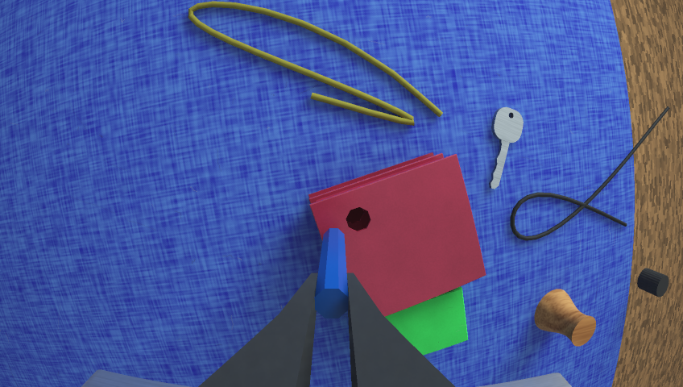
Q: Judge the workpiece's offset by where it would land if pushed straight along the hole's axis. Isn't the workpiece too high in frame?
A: No

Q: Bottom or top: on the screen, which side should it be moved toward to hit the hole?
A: top

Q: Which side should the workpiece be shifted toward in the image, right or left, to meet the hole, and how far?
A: Right, 12.9 mm

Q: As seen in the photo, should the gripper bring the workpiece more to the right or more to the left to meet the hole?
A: It should bring it more to the right.

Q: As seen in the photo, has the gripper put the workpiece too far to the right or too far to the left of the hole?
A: It has put it too far to the left.

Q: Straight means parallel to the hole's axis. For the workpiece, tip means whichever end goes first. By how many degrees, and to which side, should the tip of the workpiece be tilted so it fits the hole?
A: 5° to the left

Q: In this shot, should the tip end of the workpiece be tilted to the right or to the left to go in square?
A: It should be tilted to the left.
